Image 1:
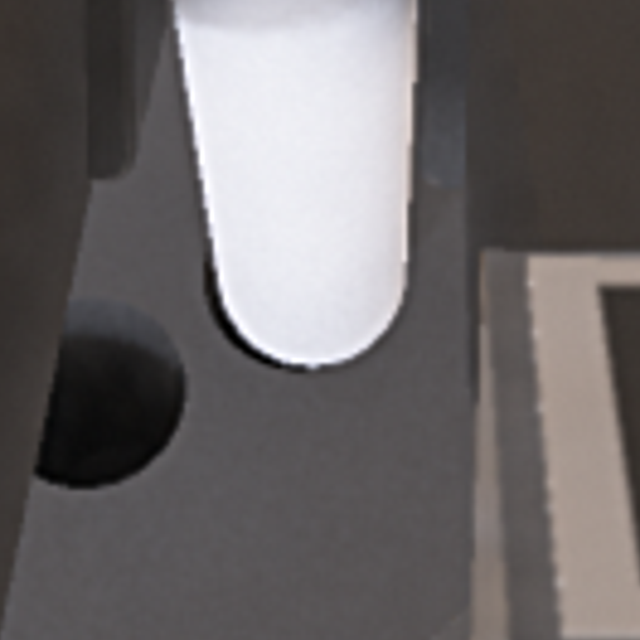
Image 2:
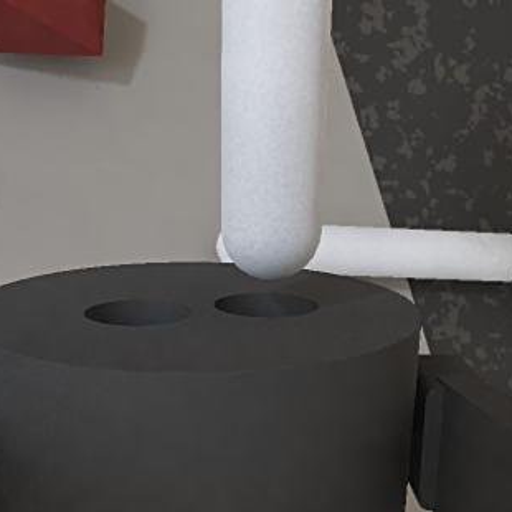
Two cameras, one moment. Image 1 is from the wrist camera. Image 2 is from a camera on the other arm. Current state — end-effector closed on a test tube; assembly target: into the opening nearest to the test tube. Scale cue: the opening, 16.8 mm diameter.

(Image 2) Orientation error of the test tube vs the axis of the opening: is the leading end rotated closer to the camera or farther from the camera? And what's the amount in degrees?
0°
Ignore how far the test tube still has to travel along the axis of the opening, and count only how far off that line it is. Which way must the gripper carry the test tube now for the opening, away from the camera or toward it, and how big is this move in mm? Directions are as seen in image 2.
Away from the camera, 4 mm.
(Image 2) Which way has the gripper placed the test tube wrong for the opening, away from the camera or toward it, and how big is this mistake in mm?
Toward the camera, 4 mm.
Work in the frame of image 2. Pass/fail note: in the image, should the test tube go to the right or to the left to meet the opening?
To the left
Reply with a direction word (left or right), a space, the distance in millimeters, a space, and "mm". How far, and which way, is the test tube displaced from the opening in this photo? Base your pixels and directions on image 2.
right 1 mm
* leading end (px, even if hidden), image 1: [313, 298]
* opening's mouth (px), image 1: [299, 276]
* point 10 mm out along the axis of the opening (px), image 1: [297, 238]
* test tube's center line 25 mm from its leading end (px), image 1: [307, 197]
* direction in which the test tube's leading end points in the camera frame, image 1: [-0.01, 0.43, 0.90]
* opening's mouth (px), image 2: [265, 304]
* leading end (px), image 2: [270, 278]
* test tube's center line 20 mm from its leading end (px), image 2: [273, 142]
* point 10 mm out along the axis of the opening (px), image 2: [267, 241]
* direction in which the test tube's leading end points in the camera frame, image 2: [-0.01, 0.94, 0.35]
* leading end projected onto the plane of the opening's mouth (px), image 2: [269, 310]
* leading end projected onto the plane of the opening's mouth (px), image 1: [314, 316]
